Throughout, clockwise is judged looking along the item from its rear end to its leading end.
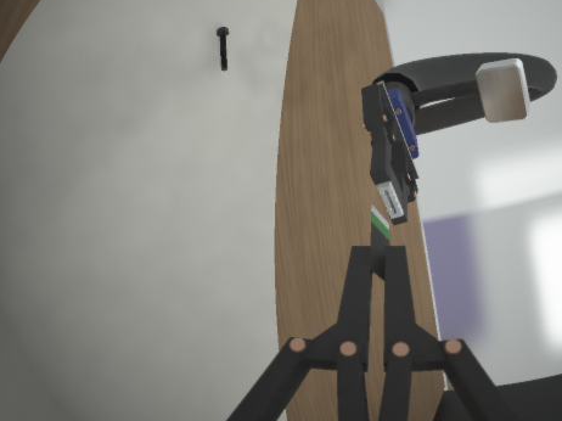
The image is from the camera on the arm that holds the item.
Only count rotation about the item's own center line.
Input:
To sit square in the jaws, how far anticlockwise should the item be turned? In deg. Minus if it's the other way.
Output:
-29
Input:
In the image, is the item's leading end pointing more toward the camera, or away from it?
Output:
Away
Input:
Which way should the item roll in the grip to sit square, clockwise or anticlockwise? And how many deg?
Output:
Clockwise, 29°
